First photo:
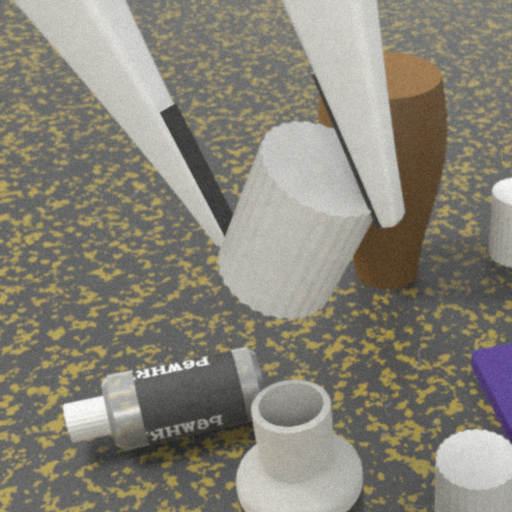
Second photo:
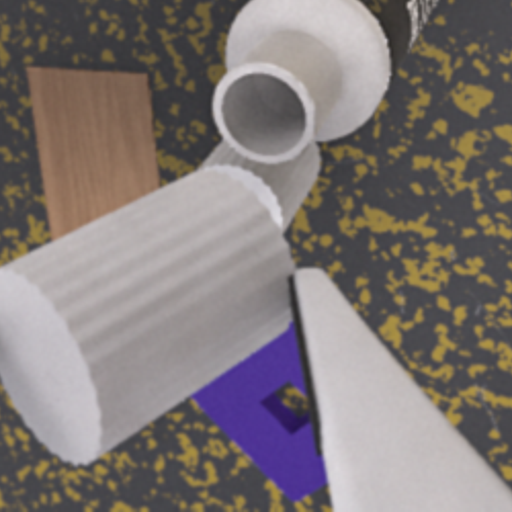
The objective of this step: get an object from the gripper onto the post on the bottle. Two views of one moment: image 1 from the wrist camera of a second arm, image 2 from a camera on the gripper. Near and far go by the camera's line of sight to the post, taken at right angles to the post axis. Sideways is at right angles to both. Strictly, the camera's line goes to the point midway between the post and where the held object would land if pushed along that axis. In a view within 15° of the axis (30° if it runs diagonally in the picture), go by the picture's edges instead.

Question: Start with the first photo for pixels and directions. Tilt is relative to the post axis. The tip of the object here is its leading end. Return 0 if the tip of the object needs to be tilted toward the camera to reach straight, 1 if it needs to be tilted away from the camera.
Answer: 0

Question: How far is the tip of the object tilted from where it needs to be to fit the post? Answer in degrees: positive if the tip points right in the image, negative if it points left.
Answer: -21°

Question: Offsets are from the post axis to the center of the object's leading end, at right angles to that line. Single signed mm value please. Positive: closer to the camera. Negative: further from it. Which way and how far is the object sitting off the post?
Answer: -8.7
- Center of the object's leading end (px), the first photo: [276, 272]
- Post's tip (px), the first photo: [291, 404]
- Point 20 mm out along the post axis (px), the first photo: [282, 332]
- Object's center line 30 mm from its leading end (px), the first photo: [325, 168]
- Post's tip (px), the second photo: [263, 114]
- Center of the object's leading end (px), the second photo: [233, 253]
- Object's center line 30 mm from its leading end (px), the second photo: [38, 366]
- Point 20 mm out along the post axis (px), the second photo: [216, 171]
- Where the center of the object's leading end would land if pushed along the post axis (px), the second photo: [297, 159]
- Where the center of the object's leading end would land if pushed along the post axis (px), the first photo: [289, 378]
